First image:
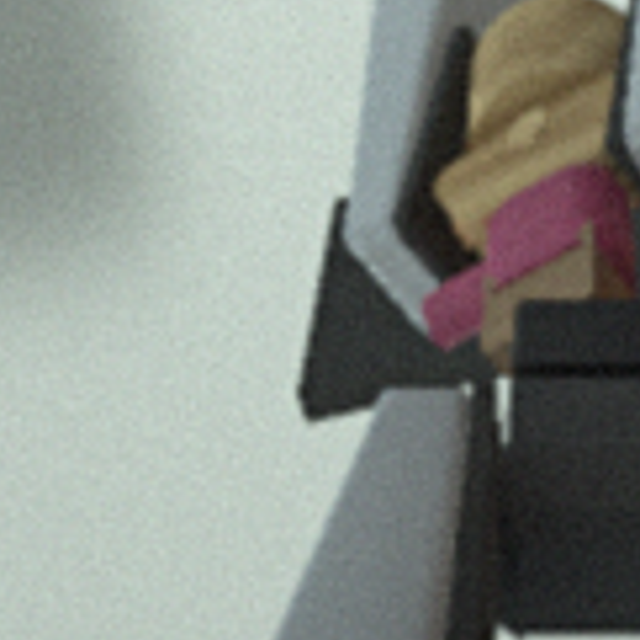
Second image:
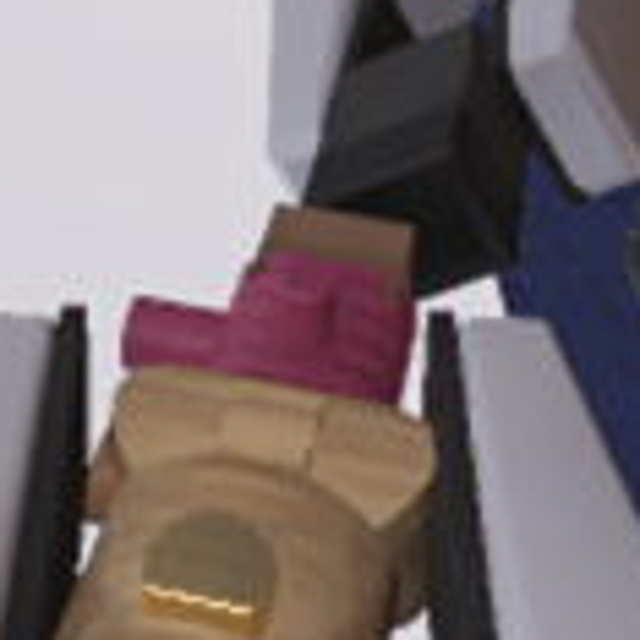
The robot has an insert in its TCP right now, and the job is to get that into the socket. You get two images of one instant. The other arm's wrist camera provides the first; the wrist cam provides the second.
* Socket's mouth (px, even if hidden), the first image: (607, 353)
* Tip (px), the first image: (561, 352)
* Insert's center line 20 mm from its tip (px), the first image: (558, 210)
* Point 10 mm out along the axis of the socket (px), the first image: (607, 276)
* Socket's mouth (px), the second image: (406, 239)
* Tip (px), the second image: (343, 253)
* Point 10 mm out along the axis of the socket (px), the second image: (390, 318)
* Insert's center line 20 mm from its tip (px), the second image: (289, 431)
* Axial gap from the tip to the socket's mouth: 3.3 mm
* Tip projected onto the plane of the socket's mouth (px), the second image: (349, 229)
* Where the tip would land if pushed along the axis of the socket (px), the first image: (560, 379)

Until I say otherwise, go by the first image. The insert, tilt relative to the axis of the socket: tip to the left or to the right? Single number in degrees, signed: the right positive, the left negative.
2.4

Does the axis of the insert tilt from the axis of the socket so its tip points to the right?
Yes

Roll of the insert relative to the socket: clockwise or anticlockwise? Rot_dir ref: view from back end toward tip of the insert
Clockwise

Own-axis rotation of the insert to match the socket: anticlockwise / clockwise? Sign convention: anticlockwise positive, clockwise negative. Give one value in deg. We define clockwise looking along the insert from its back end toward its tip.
31.8

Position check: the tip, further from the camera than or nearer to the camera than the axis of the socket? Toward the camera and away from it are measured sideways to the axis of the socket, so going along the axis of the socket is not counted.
Further
